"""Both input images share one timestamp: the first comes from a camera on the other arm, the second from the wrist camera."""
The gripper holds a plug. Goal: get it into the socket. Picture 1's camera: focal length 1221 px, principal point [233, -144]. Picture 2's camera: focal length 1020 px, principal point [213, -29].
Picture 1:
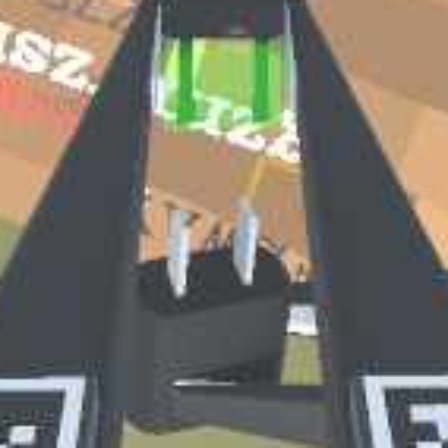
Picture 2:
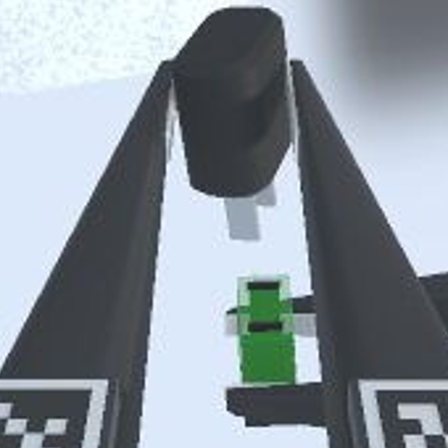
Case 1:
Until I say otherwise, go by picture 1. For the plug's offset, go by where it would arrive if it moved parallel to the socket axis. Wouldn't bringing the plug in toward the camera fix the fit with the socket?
Yes

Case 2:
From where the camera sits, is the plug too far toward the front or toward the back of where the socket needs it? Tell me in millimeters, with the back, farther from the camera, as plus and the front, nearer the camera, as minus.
+1.0 mm

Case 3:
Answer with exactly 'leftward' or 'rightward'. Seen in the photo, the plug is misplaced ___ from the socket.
leftward

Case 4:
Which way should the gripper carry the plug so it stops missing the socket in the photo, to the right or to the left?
It should carry it to the right.

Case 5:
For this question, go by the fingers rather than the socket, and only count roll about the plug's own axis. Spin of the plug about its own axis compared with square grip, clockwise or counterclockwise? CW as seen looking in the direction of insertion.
Clockwise

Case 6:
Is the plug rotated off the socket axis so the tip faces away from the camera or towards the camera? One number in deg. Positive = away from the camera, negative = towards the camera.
-3.8

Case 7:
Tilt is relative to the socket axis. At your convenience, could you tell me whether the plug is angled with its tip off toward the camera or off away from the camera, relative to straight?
Toward

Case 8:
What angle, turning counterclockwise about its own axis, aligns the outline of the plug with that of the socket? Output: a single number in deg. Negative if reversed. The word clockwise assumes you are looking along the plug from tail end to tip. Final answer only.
+17.7
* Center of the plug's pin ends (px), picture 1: [215, 213]
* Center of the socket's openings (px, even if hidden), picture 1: [223, 110]
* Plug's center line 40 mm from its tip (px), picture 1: [199, 376]
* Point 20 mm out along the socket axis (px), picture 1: [223, 207]
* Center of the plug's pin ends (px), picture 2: [254, 221]
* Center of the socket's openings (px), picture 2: [264, 305]
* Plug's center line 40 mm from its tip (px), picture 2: [229, 54]
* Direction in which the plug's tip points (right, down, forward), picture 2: [0.14, 0.93, 0.34]
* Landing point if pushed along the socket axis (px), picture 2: [259, 300]
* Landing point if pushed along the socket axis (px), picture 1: [214, 107]
